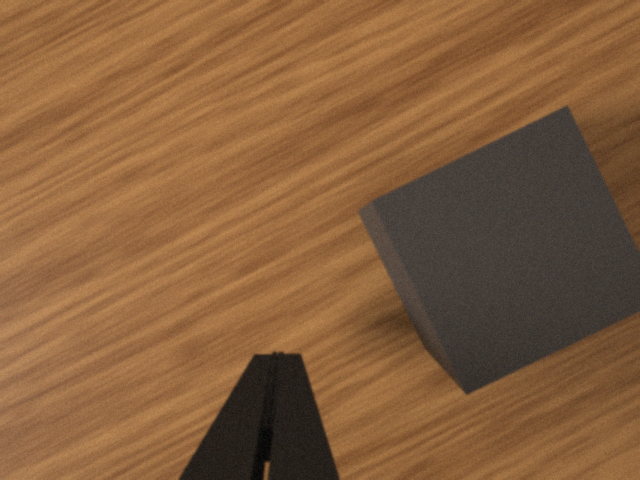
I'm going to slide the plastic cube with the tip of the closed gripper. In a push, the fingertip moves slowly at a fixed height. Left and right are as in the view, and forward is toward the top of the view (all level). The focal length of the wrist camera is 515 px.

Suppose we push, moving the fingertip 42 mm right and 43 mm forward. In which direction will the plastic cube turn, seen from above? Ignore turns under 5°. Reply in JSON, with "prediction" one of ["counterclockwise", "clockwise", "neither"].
{"prediction": "clockwise"}

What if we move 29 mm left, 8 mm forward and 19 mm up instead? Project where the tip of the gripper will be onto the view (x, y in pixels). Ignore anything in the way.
(132, 350)

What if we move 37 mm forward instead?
(278, 215)

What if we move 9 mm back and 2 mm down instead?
(279, 399)

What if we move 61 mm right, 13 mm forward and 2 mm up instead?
(533, 315)
